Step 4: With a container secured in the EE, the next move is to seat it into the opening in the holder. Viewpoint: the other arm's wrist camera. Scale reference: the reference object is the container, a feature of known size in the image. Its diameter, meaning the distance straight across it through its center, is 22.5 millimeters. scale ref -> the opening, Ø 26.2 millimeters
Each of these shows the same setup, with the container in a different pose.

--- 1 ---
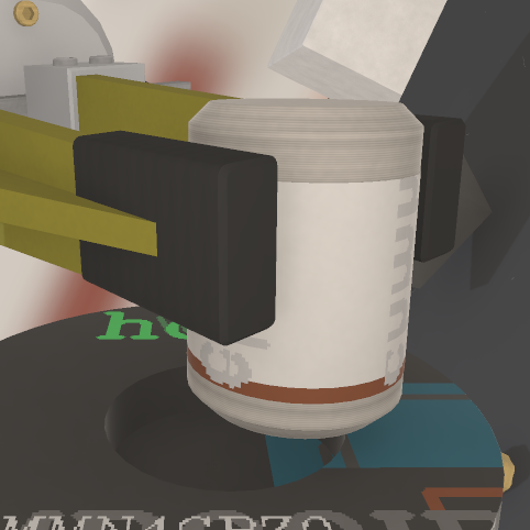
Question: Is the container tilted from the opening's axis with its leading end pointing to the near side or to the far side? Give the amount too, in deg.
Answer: Near side, 2°

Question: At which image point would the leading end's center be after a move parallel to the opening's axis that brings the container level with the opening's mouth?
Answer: (290, 419)

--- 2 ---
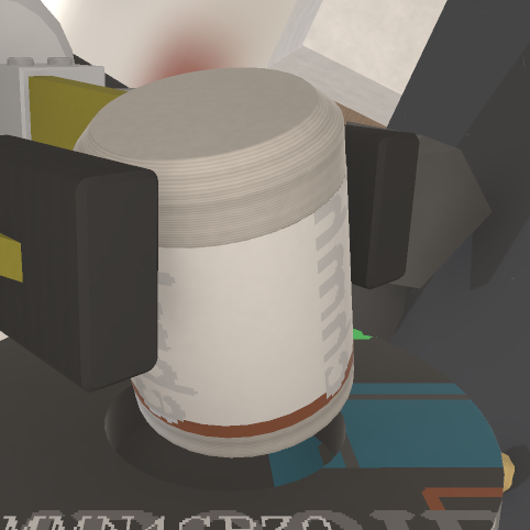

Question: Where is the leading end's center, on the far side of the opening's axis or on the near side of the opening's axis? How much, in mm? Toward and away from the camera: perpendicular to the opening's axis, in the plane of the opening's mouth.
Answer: Near side, 1.9 mm

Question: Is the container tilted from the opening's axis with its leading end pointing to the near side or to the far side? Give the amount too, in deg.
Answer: Far side, 17°

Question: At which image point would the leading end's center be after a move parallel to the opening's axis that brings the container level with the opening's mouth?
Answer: (243, 426)

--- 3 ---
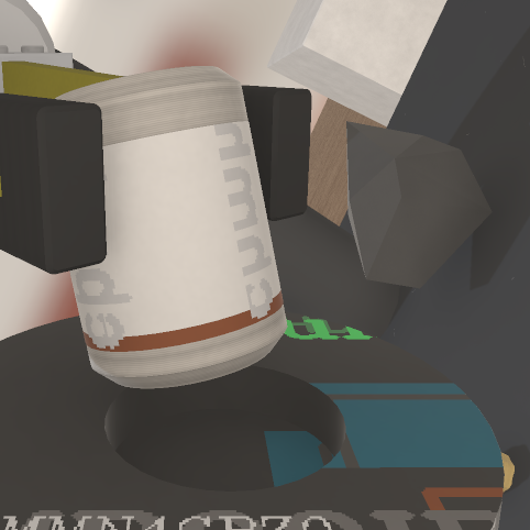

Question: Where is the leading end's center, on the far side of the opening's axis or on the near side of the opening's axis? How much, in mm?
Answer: Far side, 4.0 mm

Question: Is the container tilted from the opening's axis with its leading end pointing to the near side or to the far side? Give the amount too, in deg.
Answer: Near side, 10°

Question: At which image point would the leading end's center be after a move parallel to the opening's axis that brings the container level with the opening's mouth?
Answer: (192, 398)

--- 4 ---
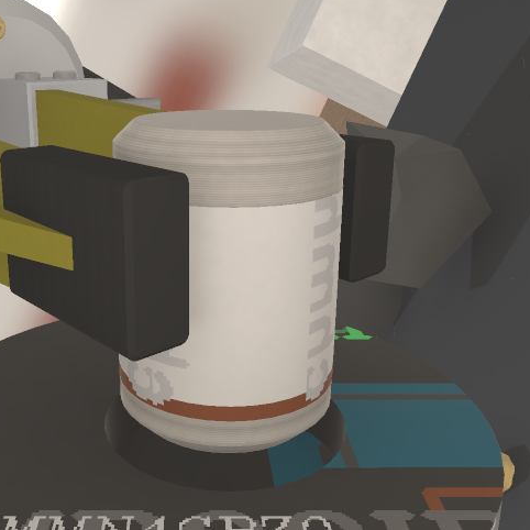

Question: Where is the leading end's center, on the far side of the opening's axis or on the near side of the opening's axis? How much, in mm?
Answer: 0.0 mm

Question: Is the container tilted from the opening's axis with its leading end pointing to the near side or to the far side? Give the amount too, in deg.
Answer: 0°

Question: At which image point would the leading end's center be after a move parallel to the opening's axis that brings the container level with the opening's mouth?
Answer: (224, 416)

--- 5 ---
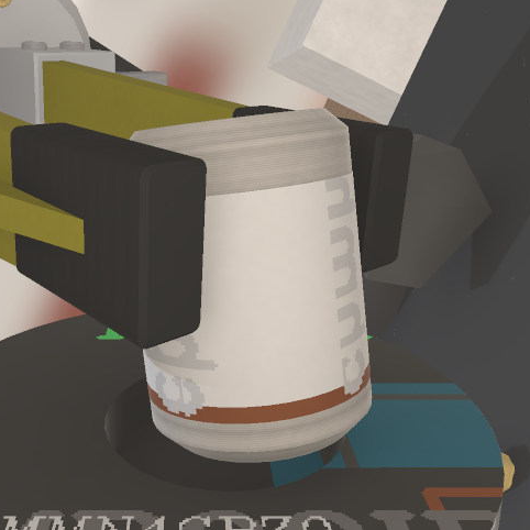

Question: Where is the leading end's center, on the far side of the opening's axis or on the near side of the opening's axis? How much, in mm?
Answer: Near side, 3.3 mm

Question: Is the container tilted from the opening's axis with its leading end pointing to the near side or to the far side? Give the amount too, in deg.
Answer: Near side, 7°

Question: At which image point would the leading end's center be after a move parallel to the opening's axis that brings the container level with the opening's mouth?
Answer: (261, 435)

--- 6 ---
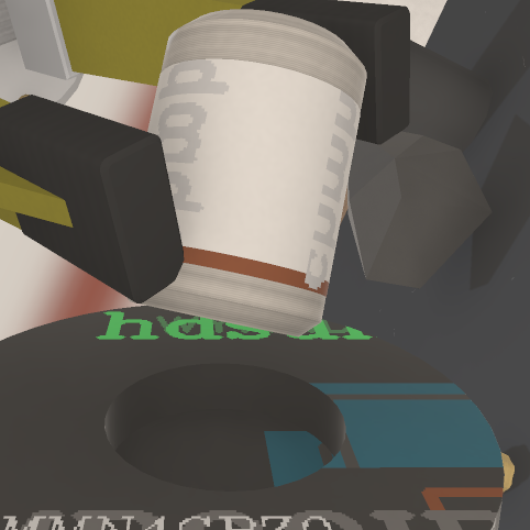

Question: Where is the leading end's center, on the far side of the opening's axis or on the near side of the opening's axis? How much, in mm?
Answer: Far side, 1.6 mm

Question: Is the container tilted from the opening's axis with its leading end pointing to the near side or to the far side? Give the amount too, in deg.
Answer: Near side, 22°

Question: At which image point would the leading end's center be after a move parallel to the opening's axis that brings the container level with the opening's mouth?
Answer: (212, 408)

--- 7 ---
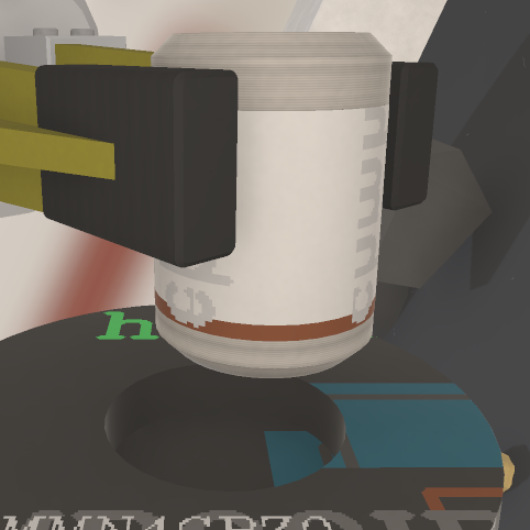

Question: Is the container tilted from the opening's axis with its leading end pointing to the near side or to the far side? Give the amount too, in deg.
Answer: 0°

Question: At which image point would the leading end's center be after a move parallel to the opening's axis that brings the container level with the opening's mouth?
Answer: (259, 416)

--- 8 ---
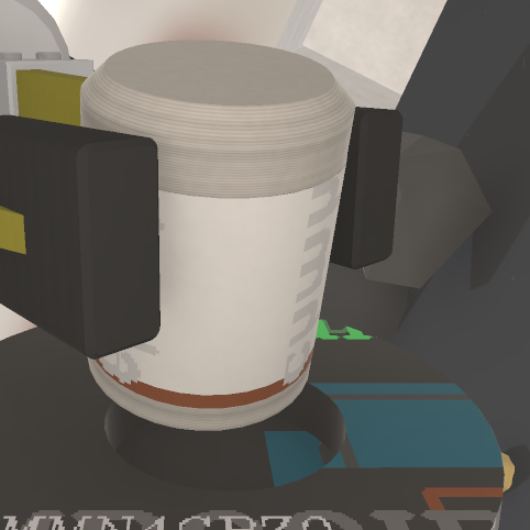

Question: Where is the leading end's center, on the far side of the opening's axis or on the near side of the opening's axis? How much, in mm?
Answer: Near side, 2.6 mm

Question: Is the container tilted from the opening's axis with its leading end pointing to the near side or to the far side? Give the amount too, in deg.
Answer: Far side, 14°

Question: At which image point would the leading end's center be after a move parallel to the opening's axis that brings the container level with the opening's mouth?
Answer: (197, 429)
